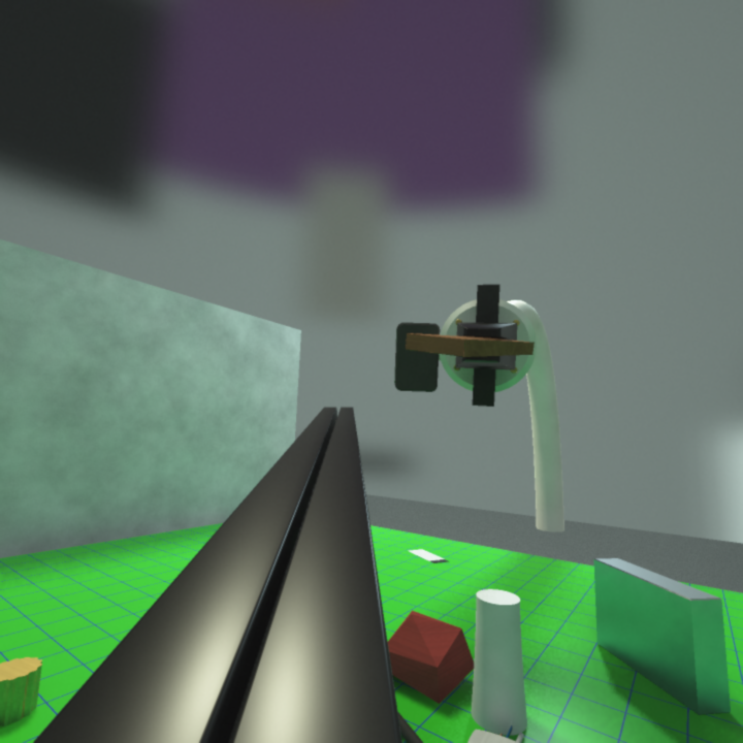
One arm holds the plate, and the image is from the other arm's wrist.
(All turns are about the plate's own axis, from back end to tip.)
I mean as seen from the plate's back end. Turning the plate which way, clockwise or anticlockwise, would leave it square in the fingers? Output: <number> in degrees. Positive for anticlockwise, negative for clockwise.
-5
